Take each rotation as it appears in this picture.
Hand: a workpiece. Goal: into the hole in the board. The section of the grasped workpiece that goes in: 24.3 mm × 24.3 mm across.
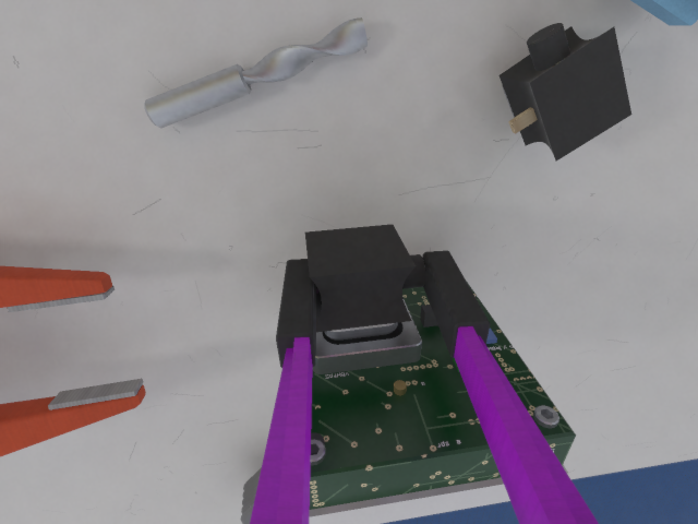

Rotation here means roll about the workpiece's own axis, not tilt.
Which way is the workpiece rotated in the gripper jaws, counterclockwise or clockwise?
counterclockwise
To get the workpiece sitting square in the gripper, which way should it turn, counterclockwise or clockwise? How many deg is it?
clockwise, 5 degrees
